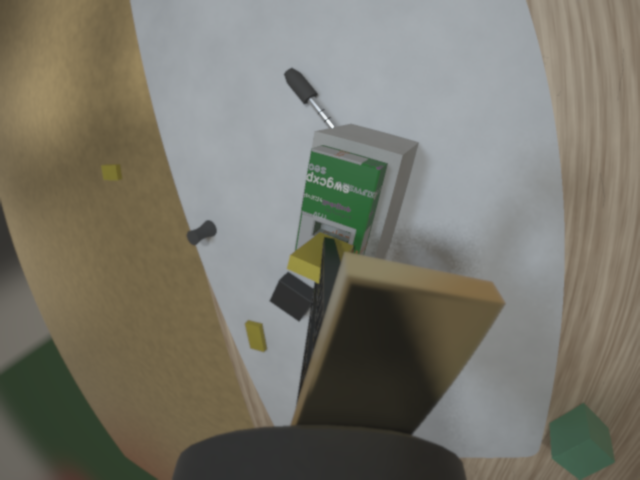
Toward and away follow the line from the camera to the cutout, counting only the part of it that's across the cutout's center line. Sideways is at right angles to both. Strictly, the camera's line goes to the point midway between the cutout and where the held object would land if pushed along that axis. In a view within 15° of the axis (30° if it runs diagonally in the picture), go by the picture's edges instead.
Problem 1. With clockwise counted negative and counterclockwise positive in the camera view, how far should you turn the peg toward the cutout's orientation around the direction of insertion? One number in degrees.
+3°
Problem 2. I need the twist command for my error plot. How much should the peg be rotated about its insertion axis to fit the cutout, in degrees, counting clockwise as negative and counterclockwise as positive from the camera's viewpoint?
3°
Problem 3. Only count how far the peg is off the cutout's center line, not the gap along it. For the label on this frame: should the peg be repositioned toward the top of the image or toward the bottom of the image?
Top
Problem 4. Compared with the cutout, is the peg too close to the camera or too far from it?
Too close
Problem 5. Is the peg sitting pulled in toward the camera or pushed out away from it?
Pulled in toward the camera, 3.2 mm.
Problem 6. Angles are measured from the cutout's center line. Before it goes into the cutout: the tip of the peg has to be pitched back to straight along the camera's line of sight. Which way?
Toward the lens
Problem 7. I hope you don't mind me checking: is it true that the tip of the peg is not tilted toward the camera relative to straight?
Yes
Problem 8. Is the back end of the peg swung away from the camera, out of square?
No
